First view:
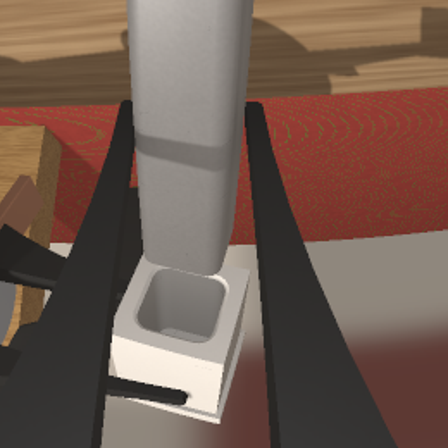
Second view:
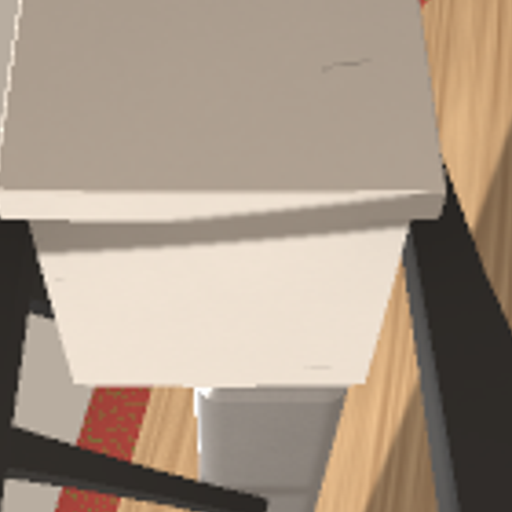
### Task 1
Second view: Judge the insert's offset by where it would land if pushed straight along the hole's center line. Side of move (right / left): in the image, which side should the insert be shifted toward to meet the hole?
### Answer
Left
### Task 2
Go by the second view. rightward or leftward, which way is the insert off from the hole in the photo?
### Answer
rightward
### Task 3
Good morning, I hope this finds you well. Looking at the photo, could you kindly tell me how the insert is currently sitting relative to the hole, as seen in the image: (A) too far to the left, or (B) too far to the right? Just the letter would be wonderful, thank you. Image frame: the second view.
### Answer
B
